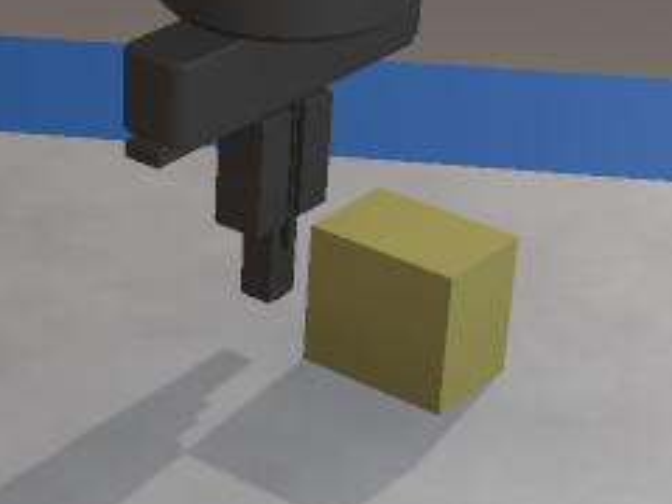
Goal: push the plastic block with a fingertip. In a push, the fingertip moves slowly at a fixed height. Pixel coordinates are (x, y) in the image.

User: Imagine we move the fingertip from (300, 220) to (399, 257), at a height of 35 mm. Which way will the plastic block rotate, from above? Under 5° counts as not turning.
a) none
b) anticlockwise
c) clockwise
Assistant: a
